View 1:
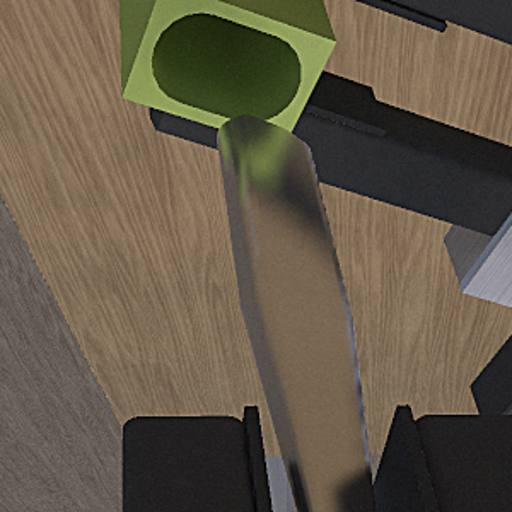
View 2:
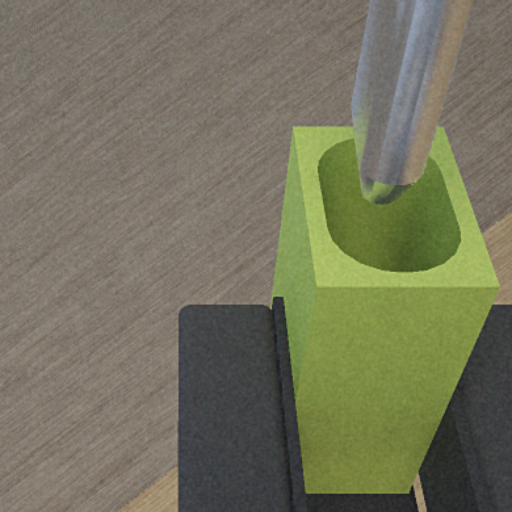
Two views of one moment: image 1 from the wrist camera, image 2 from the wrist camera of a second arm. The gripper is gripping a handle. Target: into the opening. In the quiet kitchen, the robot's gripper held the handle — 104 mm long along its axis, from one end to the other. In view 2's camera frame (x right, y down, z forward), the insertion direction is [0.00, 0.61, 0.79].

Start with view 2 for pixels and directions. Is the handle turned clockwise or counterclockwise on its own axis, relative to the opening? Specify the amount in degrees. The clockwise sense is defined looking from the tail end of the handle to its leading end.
3 degrees clockwise

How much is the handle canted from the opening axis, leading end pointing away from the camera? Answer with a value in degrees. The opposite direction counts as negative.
0

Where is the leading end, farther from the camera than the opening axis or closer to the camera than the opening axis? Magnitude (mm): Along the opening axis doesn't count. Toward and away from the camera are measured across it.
6.5 mm closer

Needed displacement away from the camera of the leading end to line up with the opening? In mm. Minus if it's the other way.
6.5

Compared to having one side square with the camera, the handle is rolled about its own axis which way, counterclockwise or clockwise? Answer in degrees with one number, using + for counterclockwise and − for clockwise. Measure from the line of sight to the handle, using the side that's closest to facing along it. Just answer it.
13

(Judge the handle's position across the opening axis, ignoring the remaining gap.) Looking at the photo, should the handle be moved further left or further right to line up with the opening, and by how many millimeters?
Further right, 1.4 mm

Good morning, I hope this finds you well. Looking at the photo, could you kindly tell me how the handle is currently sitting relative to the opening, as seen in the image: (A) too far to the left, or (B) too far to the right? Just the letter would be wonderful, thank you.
A
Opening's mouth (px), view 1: (227, 70)
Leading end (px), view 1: (261, 131)
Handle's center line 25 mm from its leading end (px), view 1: (282, 240)
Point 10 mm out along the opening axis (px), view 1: (233, 107)
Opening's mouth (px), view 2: (386, 199)
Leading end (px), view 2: (376, 174)
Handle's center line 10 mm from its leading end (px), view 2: (402, 66)
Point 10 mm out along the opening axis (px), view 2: (409, 107)
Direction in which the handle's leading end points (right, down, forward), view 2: [0.00, 0.61, 0.79]
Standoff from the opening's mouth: 7.1 mm
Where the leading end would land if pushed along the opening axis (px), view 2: (361, 238)
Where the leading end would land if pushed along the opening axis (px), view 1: (256, 104)

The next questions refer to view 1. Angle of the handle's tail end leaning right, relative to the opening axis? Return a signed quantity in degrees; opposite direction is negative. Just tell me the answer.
0
